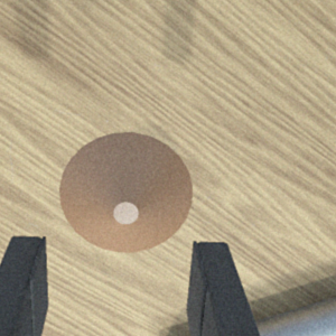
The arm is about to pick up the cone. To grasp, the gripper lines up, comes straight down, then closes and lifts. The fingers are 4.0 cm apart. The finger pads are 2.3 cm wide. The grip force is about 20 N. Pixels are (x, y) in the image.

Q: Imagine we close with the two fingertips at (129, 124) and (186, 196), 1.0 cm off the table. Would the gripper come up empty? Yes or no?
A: Yes
